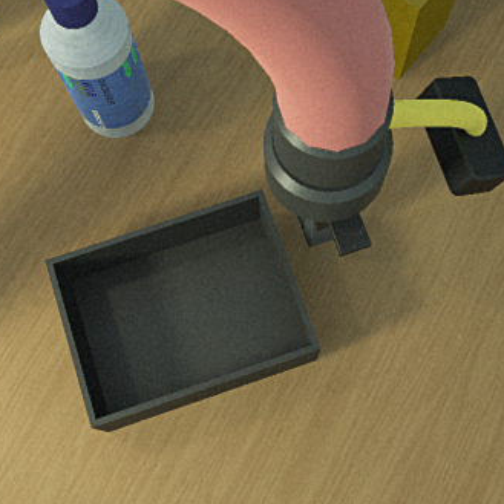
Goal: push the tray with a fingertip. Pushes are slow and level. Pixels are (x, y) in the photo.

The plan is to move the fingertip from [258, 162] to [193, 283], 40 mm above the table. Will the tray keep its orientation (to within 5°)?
No
